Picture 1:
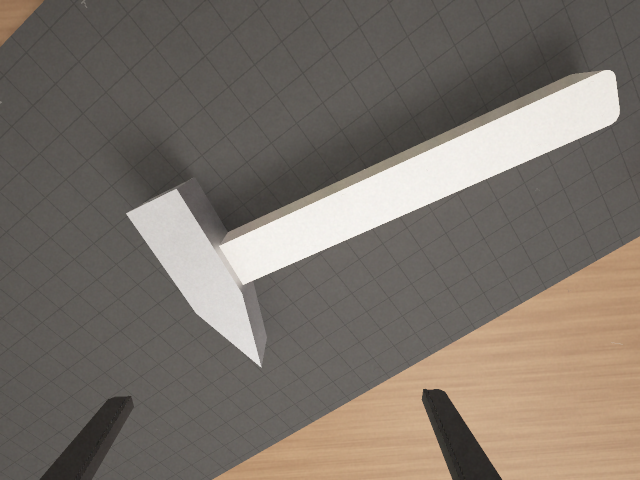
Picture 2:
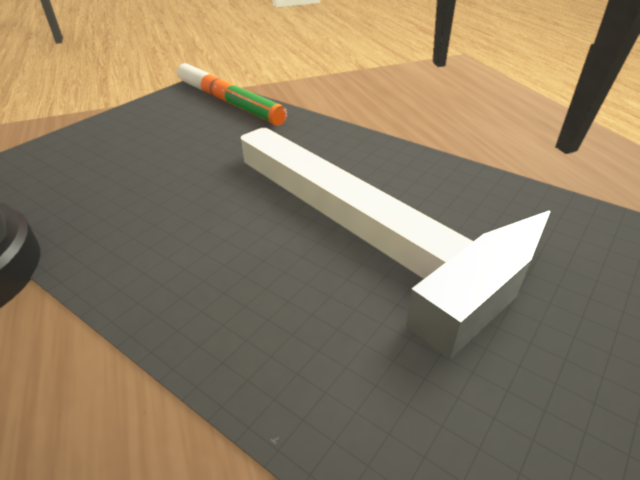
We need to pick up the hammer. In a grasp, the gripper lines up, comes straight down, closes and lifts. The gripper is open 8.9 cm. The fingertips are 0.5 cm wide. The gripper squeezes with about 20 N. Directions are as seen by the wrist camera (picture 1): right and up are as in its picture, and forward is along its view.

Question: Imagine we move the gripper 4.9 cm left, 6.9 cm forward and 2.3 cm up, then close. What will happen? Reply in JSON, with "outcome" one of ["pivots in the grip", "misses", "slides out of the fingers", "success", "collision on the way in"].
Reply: {"outcome": "success"}
